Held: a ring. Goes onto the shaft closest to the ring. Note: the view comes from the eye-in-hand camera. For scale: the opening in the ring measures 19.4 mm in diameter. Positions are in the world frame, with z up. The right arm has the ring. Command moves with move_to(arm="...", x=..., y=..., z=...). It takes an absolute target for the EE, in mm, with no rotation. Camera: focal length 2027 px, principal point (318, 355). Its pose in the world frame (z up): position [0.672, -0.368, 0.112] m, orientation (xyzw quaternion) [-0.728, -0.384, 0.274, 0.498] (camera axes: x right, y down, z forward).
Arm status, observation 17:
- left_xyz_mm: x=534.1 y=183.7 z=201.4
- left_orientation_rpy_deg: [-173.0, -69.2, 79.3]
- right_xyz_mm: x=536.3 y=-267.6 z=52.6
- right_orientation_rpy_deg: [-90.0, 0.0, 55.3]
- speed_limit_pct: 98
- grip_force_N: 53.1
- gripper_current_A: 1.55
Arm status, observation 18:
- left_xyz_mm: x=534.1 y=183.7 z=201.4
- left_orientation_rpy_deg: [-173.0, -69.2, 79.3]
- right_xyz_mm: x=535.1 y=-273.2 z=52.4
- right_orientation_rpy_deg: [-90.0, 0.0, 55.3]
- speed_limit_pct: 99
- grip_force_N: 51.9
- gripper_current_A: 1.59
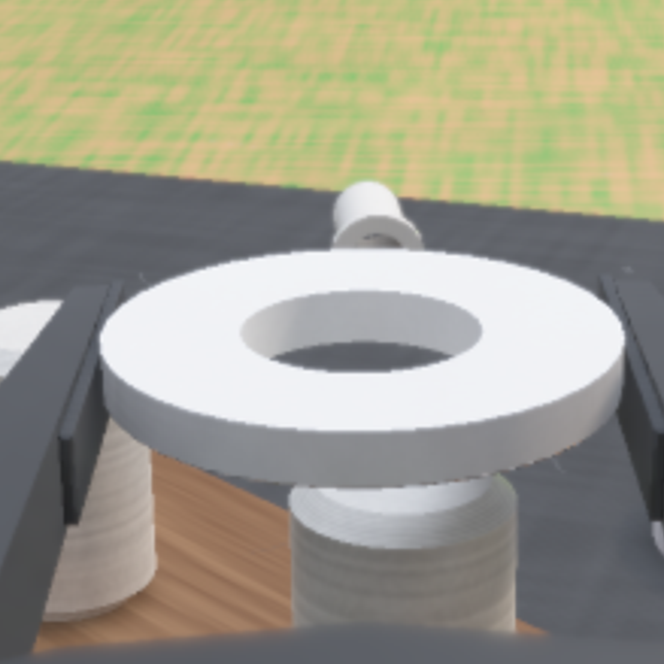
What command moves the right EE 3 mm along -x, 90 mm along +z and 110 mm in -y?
move_to(arm="right", x=532.1, y=-383.2, z=142.4)
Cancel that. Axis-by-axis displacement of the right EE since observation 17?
x=-1.2 y=-5.6 z=-0.2
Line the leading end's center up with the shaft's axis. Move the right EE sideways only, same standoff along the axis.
move_to(arm="right", x=537.7, y=-271.0, z=52.4)
